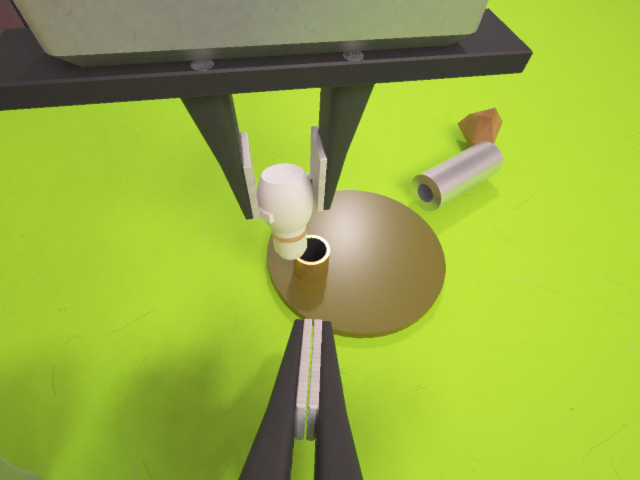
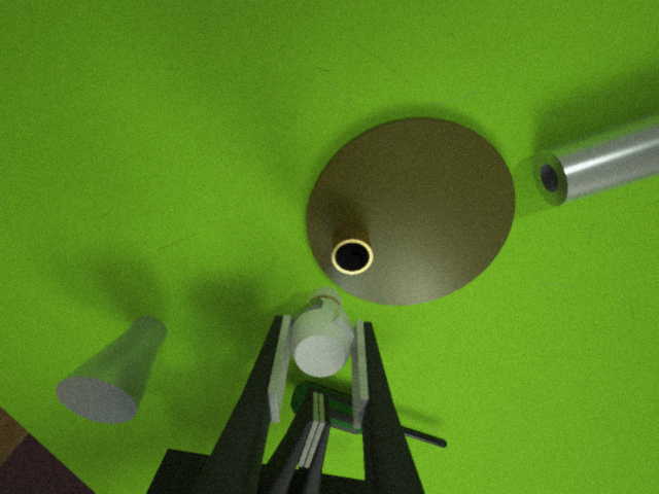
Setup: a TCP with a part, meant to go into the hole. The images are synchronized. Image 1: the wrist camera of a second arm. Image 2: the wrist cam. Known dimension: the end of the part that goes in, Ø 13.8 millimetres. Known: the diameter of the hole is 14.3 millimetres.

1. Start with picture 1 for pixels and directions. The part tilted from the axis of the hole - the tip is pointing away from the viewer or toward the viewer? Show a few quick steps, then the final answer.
Tip at (291, 251)
30 mm back along its center line: (284, 190)
If it were straight, that would be at (287, 200)
The difference has a component of 11.2 px away from the viewer
At about 1.9 px/mm, that's 11.2 / 1.9 = 5.9 mm
Its tail end leans asin(5.9 / 30) = 11° that way, so its tip points toward the viewer
=> toward
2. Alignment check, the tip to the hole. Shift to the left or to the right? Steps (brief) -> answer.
Tip at (291, 251), hole at (311, 249)
Gap along the axis ≈ 15.6 mm
Pushed straight in, it lands at (292, 271)
Its miss has a component of 19.0 px to the left
Scale that way ≈ 2.11 px/mm
Offset = 19.0 / 2.11 = 9.0 mm
=> right
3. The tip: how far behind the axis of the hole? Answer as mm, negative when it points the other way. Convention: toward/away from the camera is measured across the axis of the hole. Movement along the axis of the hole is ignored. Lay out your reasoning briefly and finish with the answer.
Picture 1: tip at (291, 251), hole at (311, 249)
Picture 2: tip at (325, 298), hole at (352, 257)
Let g be the gap along the axis, d the offset away from picture 1's camera, and s the offset to the right in picture 1
s ≈ -9.0 mm
In picture 1 it looks -0.8 mm out along the axis: 0.61 g + 0.79 d + 0.04 s = -0.8
In picture 2 it looks 16.4 mm out along the axis: 0.53 g - 0.81 d + 0.24 s = 16.4
Solving: g = 15.7 mm, d = -12.7 mm
=> -12.7
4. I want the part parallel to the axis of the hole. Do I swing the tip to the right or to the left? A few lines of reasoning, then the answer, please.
Tip at (291, 251)
30 mm back along its center line: (284, 190)
If it were straight, that would be at (287, 200)
The difference has a component of 3.4 px to the left
At about 2.75 px/mm, that's 3.4 / 2.75 = 1.2 mm
Its tail end leans asin(1.2 / 30) = 2° that way, so its tip points to the right
=> left
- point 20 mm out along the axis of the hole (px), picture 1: (311, 221)
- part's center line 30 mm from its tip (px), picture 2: (321, 342)
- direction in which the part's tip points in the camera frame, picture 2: [0.03, -0.32, 0.95]
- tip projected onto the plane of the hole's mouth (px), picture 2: (326, 276)
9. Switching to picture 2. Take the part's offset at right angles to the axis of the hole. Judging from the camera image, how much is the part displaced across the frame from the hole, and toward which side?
11.4 mm toward the left
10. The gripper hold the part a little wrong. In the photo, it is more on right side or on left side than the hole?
Left side
